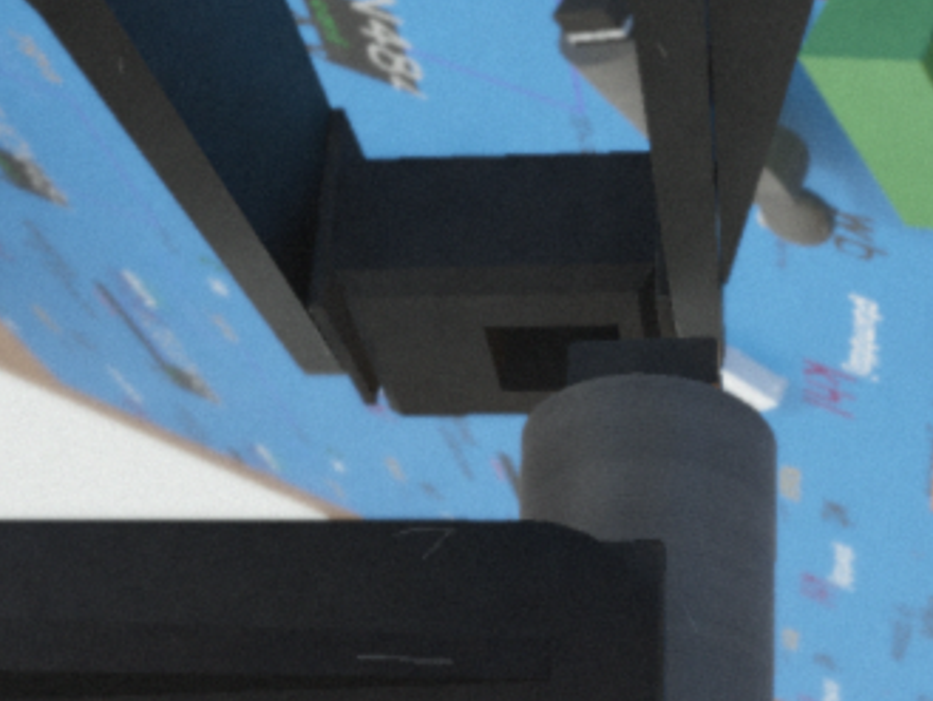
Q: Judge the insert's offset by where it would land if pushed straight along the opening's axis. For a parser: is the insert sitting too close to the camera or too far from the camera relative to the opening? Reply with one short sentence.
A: It is too close to the camera.

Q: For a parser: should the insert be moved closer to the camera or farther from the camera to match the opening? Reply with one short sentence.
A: It should be moved farther from the camera.

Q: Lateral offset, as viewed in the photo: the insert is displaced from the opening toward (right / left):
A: Right

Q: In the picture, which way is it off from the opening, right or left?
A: right

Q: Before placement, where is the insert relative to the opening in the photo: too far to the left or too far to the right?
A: It's too far to the right.
